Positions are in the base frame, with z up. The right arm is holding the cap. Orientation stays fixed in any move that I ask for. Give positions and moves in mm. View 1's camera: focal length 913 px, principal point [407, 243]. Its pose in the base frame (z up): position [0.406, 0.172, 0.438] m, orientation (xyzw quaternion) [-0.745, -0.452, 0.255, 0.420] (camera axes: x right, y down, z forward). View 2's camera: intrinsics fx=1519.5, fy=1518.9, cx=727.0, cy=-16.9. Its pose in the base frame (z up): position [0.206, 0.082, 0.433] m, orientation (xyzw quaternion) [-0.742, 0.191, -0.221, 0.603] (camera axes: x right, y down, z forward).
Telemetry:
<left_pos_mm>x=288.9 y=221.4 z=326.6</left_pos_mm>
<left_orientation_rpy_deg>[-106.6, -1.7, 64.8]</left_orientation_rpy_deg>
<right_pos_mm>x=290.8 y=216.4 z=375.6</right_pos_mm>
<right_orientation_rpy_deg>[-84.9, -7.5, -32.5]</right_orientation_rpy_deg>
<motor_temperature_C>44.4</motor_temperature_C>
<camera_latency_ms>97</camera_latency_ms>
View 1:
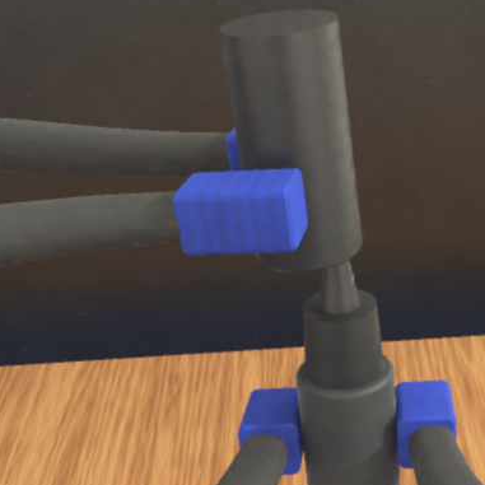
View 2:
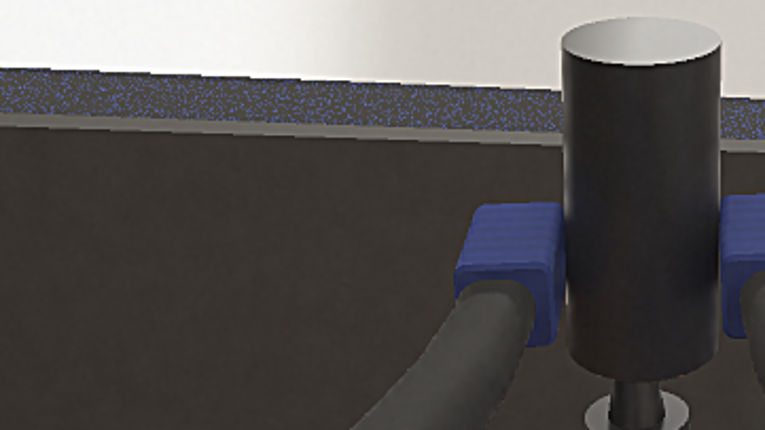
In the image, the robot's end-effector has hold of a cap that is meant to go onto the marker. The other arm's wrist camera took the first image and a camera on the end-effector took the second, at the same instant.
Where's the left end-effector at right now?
x=288.9 y=221.4 z=326.6
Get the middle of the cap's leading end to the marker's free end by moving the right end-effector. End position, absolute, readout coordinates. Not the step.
x=292.1 y=220.3 z=373.1
